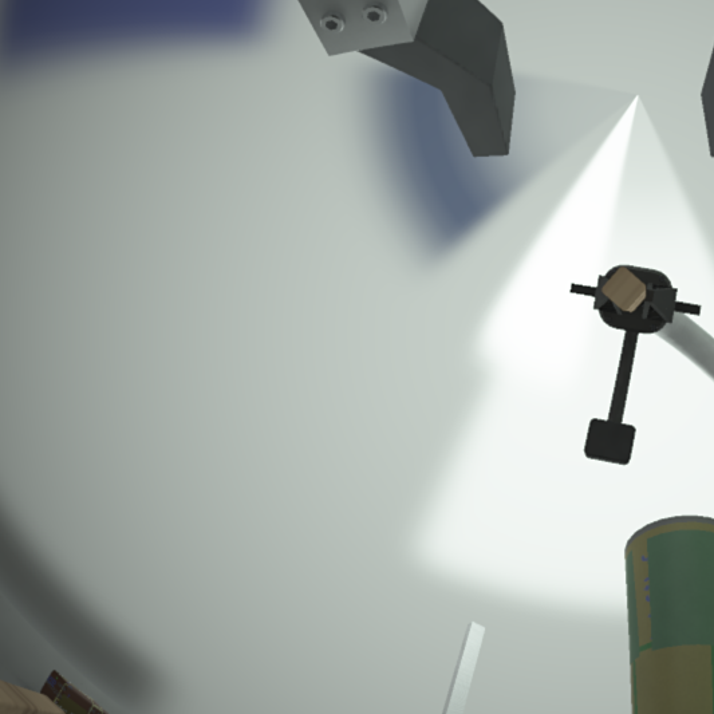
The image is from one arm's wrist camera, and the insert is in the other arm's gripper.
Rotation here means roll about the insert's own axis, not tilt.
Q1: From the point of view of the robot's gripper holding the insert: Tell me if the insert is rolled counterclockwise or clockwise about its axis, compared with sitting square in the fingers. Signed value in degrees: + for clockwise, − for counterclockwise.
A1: -32
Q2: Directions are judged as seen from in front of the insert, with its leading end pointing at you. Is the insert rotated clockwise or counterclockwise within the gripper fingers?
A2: clockwise
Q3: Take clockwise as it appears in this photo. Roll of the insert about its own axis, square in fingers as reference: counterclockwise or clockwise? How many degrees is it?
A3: clockwise, 32 deg
